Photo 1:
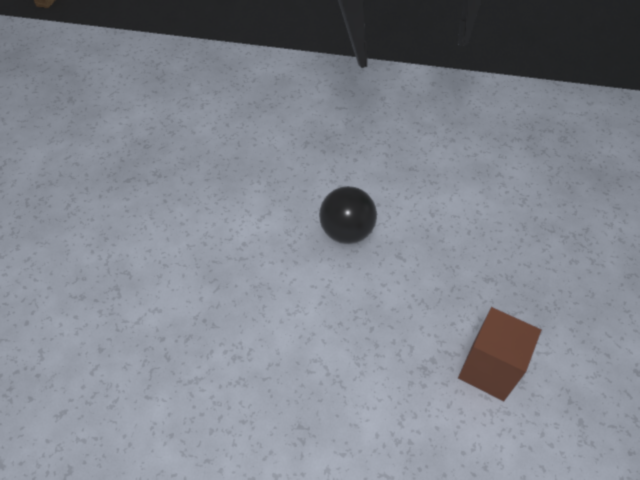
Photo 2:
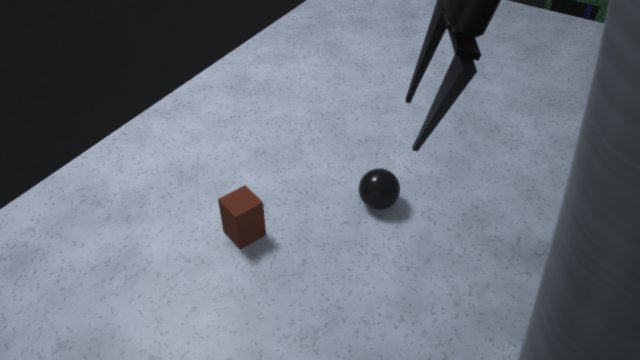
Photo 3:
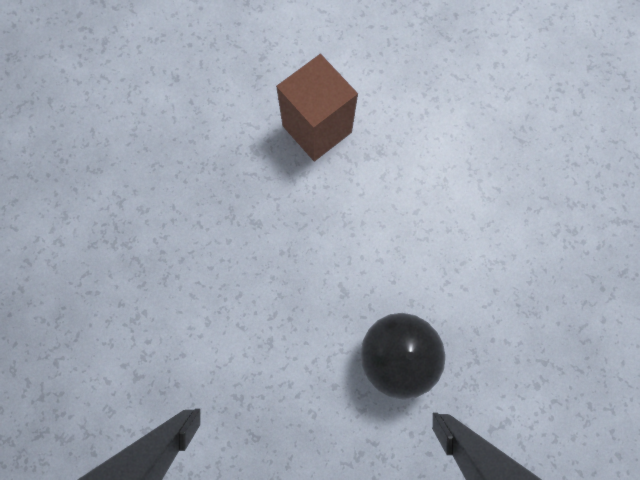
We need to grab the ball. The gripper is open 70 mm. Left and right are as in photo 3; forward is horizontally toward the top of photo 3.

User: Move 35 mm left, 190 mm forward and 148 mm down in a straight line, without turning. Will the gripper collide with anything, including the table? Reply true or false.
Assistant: true
